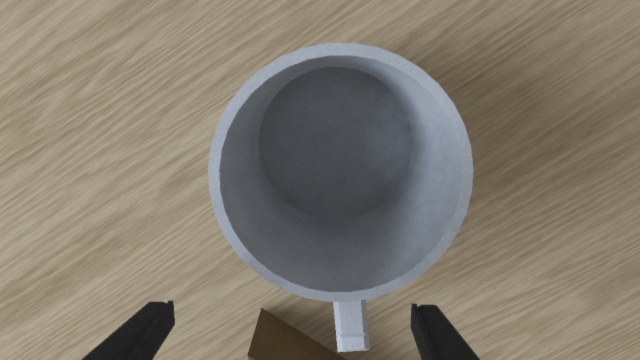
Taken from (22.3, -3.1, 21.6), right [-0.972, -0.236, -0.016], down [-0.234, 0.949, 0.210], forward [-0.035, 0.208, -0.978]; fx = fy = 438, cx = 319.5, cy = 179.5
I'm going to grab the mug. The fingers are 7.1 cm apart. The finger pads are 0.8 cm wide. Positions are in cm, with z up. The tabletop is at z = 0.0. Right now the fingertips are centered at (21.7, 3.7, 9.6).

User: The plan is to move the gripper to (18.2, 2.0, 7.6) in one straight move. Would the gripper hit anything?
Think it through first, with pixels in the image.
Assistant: Path of the gripper's tip: (292, 313) to (408, 262)
Height above the table: 9.6 cm to 7.6 cm
After 2.8 cm, a finger hits the mug at (259, 273).
Answer: Yes
